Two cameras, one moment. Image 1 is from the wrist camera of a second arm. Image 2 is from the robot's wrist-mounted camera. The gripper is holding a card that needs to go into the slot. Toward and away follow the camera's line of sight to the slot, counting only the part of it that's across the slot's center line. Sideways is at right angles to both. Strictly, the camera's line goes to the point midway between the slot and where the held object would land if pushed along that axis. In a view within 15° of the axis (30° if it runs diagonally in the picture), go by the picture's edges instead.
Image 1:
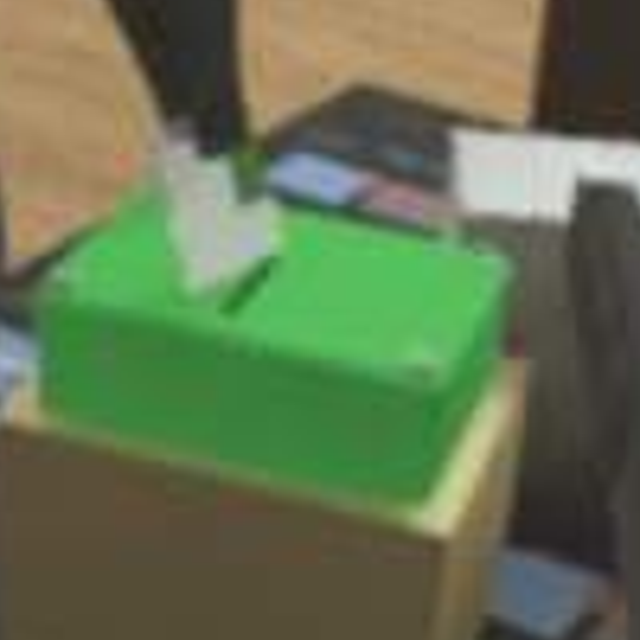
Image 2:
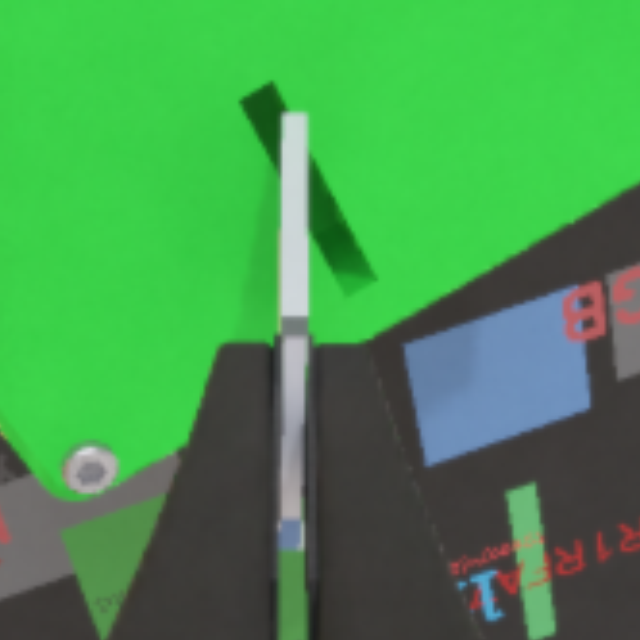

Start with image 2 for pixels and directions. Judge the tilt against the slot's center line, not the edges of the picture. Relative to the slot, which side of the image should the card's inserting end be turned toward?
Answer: Left
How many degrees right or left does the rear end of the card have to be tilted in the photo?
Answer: 17.7° right.
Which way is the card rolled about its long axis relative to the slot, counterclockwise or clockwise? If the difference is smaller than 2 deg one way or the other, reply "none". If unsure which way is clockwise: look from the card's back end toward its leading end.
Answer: Clockwise
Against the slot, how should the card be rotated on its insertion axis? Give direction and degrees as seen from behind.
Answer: Anticlockwise 25.4°
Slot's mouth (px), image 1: (249, 285)
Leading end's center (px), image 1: (236, 270)
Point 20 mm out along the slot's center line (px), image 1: (255, 194)
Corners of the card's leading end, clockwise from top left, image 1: (188, 294), (276, 245), (283, 246), (195, 295)
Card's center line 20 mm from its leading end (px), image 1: (212, 176)
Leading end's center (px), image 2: (291, 221)
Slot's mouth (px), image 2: (311, 194)
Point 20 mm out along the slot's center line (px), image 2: (378, 298)
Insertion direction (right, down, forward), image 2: [-0.29, -0.57, 0.76]
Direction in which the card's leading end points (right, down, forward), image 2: [-0.01, -0.69, 0.73]
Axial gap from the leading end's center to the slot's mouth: 3 mm
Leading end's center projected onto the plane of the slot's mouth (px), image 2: (283, 208)
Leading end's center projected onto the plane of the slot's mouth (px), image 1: (236, 282)
